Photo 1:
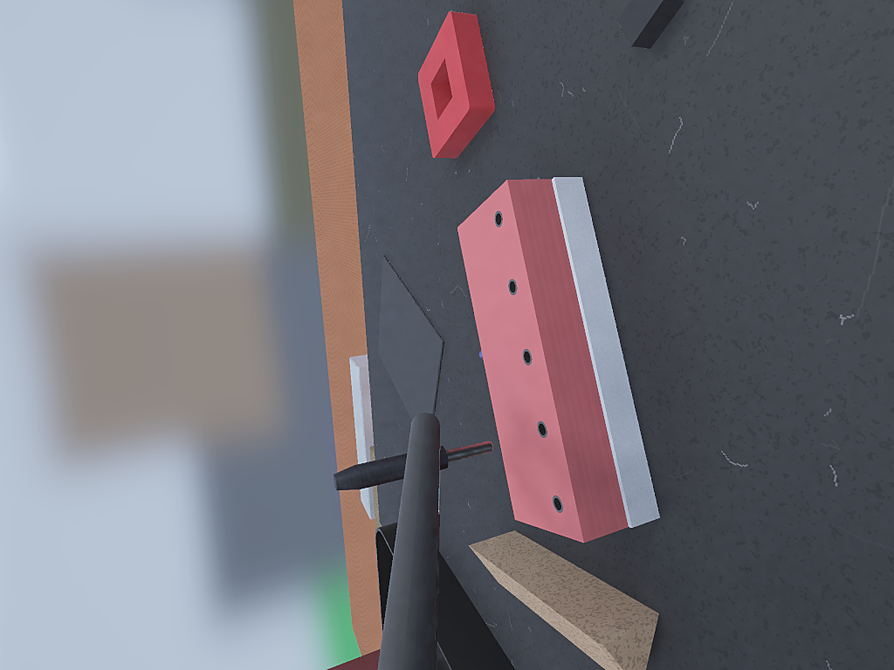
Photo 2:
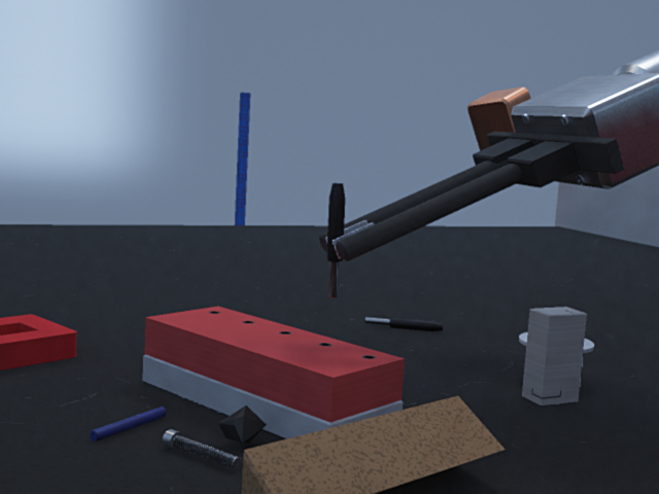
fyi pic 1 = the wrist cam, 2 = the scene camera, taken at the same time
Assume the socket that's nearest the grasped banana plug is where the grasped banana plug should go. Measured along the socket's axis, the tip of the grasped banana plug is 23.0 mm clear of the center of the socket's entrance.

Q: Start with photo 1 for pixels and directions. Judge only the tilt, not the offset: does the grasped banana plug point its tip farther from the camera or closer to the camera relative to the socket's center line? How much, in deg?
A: Closer, 1°

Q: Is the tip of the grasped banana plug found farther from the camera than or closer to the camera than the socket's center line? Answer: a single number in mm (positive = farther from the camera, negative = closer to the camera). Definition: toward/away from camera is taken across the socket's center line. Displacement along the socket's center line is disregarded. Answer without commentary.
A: -2.2

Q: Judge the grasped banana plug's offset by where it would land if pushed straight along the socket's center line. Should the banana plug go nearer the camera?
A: No
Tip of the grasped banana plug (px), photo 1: (491, 446)
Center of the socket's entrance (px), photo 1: (542, 429)
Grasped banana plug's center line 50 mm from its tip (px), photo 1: (349, 478)
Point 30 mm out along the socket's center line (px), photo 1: (469, 446)
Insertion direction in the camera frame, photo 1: [0.91, -0.13, 0.39]
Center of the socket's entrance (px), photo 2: (325, 344)
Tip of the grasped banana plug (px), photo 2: (333, 297)
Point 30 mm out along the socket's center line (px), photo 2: (328, 283)
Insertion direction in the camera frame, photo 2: [-0.06, 0.99, 0.14]
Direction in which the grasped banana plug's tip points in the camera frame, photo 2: [-0.04, 0.99, 0.15]
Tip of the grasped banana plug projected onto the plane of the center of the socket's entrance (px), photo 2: (330, 344)
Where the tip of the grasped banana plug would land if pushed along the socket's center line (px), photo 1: (546, 432)

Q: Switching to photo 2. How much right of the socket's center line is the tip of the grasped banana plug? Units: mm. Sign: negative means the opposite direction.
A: 2.5

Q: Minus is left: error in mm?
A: 2.5 mm
